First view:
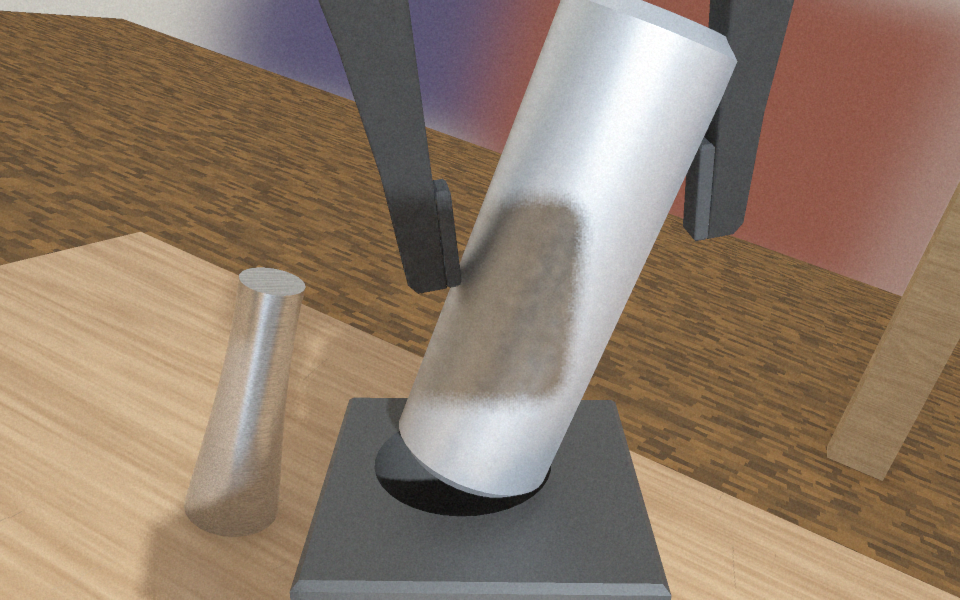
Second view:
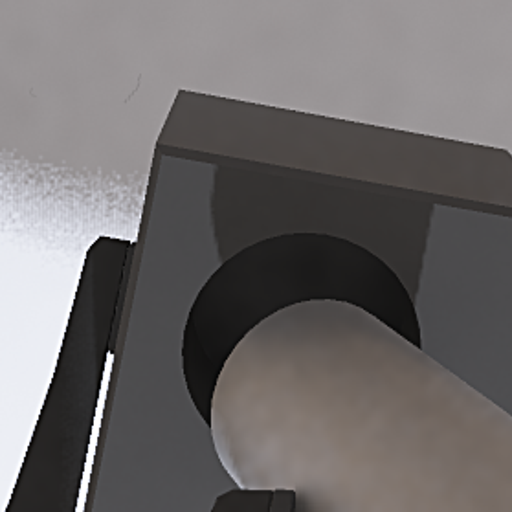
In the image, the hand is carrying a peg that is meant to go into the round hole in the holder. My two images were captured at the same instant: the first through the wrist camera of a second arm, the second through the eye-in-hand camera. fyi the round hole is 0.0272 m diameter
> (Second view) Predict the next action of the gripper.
Swing the peg's tail end 20° to the left and 3° toward the viewer, pivoting on its leading end. Move the peg 4.0 mm toward the viewer. Then slide it straight in.
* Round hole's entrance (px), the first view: [463, 460]
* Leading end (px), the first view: [468, 456]
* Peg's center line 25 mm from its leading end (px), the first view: [531, 308]
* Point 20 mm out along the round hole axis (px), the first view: [463, 343]
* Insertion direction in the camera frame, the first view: [-0.01, 0.92, 0.39]
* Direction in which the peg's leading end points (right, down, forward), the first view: [-0.35, 0.88, 0.32]
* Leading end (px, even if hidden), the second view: [303, 395]
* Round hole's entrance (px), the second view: [302, 350]
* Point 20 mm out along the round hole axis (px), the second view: [306, 414]
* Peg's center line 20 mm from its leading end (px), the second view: [377, 463]
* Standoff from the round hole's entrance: 3.4 mm
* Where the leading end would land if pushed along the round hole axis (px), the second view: [303, 384]
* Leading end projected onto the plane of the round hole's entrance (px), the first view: [468, 475]
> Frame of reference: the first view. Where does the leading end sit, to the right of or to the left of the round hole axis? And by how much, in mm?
0.8 mm right
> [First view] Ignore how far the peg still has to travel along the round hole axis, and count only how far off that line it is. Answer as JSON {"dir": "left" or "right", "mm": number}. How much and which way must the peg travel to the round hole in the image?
{"dir": "left", "mm": 0.8}
